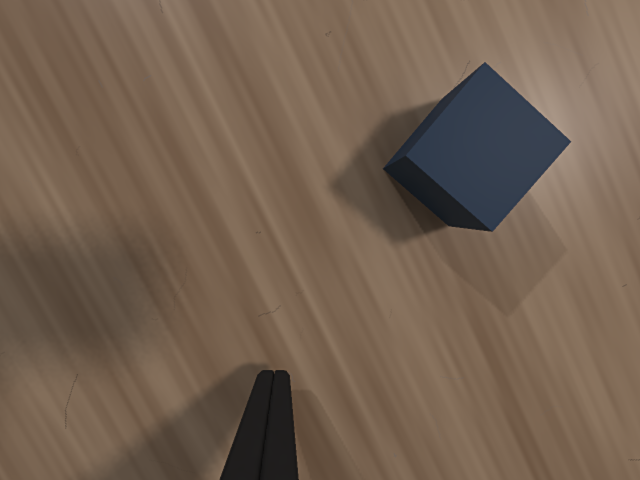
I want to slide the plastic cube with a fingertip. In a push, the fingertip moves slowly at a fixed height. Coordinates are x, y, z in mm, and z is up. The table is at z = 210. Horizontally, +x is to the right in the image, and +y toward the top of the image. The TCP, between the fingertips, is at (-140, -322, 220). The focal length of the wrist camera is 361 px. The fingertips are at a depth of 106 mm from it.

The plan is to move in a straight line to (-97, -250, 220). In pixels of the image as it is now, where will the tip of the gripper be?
(426, 121)

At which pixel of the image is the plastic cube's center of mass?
(464, 157)

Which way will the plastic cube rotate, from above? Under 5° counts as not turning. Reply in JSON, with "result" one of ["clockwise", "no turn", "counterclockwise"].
{"result": "clockwise"}
